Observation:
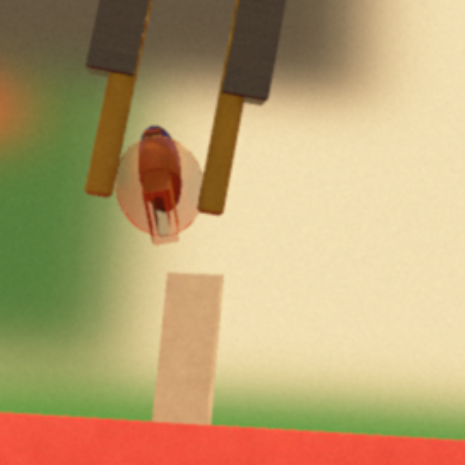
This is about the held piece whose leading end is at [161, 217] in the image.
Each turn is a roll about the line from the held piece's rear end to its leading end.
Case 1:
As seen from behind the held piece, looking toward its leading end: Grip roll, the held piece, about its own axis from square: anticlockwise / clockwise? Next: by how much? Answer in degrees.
Clockwise, 19°
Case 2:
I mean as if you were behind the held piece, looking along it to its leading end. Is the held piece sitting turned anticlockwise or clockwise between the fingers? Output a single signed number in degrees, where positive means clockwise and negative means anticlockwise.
+19
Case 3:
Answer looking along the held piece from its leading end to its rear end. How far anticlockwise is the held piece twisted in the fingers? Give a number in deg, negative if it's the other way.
+19
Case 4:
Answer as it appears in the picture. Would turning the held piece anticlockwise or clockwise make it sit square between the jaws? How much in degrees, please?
Clockwise, 19°
